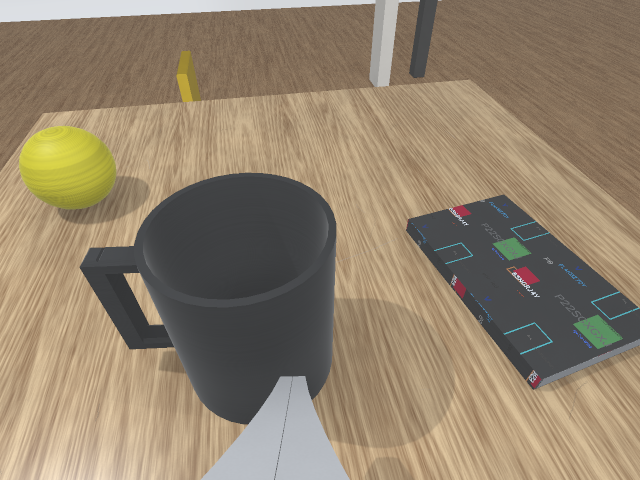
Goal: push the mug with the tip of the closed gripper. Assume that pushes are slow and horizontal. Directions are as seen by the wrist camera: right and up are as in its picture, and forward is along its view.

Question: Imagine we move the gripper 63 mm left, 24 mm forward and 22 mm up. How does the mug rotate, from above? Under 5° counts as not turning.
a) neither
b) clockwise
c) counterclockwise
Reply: b

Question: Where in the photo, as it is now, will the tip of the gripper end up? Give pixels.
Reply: (156, 323)

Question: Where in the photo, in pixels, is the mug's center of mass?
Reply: (242, 310)

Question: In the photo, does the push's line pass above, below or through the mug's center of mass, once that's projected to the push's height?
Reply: Below it

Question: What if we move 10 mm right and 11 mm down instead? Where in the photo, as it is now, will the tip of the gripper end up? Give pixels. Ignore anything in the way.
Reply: (318, 420)

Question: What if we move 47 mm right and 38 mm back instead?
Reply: (441, 440)

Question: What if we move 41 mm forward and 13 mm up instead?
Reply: (298, 333)

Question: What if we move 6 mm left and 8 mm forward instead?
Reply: (279, 384)

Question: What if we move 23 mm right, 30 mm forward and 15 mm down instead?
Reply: (346, 399)

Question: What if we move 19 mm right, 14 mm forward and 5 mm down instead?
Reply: (340, 390)

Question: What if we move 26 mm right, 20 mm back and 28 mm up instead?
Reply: (365, 334)

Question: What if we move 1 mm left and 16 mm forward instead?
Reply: (292, 377)
